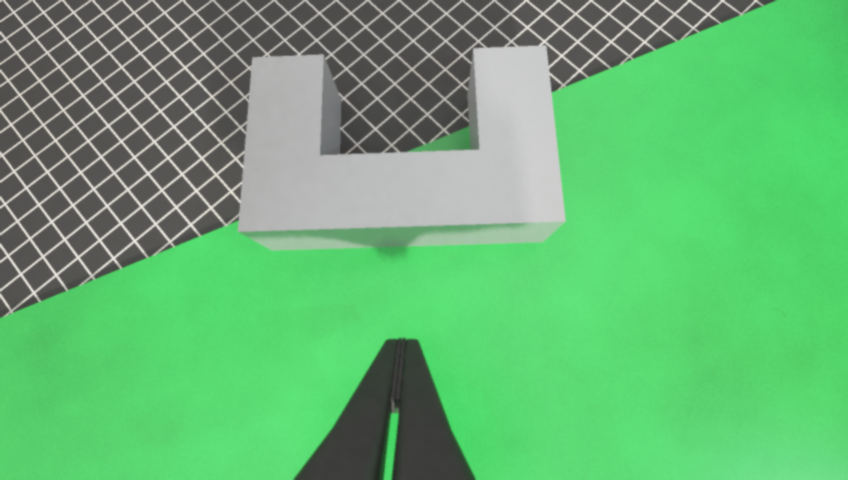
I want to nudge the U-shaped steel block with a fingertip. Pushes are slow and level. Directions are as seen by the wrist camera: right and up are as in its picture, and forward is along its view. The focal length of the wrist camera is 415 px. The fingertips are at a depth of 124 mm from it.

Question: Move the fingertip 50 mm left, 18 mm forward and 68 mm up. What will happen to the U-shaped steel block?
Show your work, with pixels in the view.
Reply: The push goes from (402, 343) to (259, 132).
In the view, it goes mostly up.
The center of mass is at (402, 167). Projected to the push's height, it's at (400, 157).
The push's line passes left of the center of mass.
Pushing up, left of the center of mass, turns it clockwise.
Answer: It slides, and turns clockwise by about 30° (seen from above).
